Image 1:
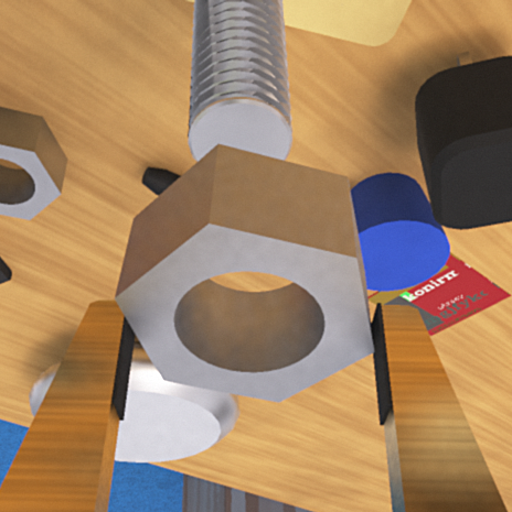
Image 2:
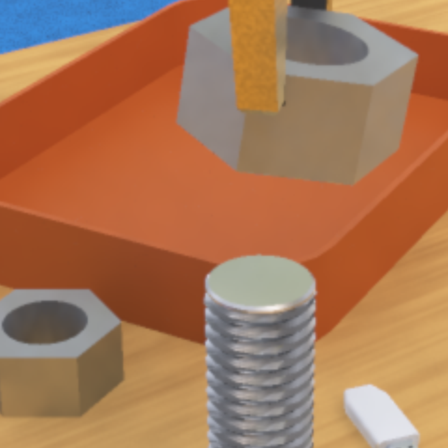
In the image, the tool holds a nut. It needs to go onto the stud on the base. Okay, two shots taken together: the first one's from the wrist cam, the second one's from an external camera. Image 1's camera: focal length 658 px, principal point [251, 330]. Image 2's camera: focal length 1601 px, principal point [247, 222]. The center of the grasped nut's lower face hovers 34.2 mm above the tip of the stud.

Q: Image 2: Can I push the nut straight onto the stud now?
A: No. Swing the nut's back end 8.8° left, pivoting on its leading end. Shift the nut 5.5 mm left and 3.3 mm away from the camera. Then slide it straight on.
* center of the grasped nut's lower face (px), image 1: [252, 244]
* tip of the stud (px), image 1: [240, 144]
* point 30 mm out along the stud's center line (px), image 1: [241, 248]
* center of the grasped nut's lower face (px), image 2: [288, 137]
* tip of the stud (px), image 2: [260, 280]
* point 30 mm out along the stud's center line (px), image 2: [260, 149]
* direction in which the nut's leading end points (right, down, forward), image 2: [-0.15, 0.88, 0.44]
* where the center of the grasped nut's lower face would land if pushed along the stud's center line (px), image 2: [286, 288]
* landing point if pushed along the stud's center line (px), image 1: [250, 121]
